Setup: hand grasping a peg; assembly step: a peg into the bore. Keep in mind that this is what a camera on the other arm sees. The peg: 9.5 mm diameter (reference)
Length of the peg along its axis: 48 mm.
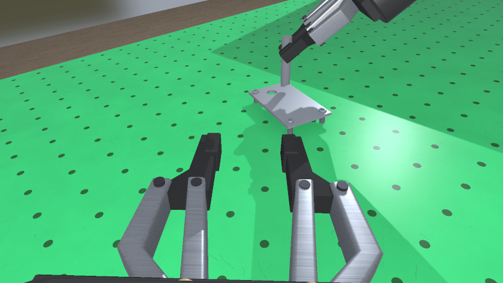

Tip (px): (285, 83)
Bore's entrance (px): (271, 92)
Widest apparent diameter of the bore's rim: 10 px
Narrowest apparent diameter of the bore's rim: 5 px
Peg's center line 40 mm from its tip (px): (286, 44)
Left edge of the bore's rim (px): (266, 92)
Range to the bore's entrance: 32.0 cm
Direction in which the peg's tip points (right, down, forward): [0.02, 0.87, 0.49]
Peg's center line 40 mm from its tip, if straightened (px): (284, 45)
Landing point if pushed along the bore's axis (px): (285, 89)
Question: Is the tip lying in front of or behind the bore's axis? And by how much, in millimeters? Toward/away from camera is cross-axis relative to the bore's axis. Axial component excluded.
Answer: Hard to tell from this view: probably between 3.0 mm in front and 7.0 mm behind. A closer look or another angle would help.
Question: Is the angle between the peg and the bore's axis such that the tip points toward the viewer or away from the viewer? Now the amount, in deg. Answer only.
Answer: Toward, 1.7°
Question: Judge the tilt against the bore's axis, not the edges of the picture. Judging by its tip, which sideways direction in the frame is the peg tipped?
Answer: Left
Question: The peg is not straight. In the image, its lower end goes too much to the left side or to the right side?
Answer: left
